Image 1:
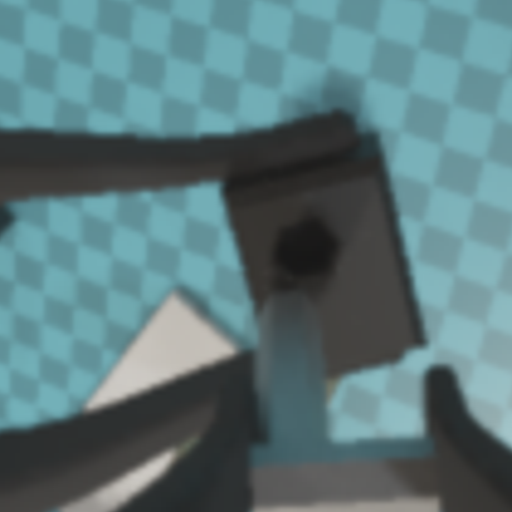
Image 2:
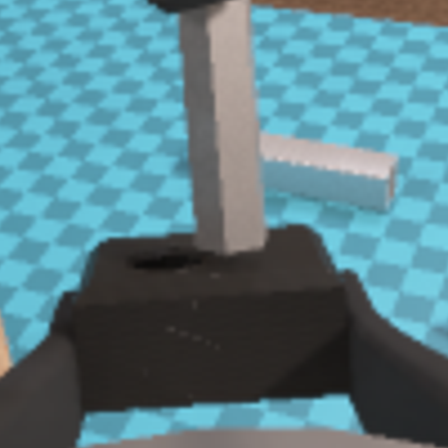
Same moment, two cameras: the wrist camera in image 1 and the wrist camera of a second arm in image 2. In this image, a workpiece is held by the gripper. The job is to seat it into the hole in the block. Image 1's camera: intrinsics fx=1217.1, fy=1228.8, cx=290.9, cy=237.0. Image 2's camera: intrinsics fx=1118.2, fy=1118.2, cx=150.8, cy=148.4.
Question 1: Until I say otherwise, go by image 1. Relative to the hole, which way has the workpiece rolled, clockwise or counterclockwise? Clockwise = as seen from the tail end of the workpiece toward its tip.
Clockwise
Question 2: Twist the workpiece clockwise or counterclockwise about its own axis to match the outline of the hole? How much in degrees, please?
Counterclockwise, 10.6 degrees
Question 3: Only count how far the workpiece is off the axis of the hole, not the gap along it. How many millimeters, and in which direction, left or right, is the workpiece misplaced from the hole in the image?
3.2 mm, left
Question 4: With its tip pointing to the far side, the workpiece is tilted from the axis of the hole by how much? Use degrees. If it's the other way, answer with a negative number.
0.0
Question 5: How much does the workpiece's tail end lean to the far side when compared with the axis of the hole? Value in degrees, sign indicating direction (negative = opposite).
0.0
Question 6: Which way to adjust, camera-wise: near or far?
Near.
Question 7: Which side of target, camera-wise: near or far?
Far.
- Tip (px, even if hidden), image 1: (288, 315)
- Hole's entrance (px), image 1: (306, 252)
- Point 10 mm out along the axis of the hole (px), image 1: (307, 277)
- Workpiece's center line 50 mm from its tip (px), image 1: (294, 495)
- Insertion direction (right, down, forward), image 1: [-0.02, -0.36, 0.93]
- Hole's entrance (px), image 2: (166, 258)
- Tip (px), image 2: (232, 247)
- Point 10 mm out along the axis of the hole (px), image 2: (160, 183)
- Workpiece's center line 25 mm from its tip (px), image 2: (217, 47)
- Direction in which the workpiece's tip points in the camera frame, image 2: [0.09, 0.98, 0.17]
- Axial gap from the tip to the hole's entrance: 2.2 mm
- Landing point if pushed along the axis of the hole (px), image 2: (233, 264)
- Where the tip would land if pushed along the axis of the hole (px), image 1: (288, 309)
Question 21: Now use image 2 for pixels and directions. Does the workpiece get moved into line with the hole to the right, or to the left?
left
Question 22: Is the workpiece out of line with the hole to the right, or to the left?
right
